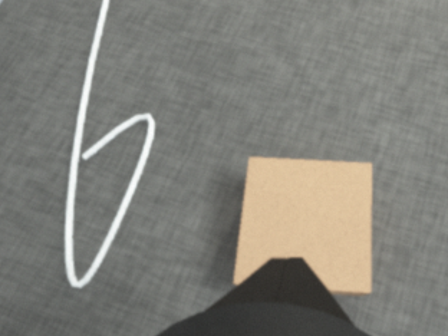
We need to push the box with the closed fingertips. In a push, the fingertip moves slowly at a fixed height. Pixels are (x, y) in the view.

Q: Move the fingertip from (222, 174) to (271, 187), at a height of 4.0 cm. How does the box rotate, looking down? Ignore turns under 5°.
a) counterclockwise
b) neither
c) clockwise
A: c
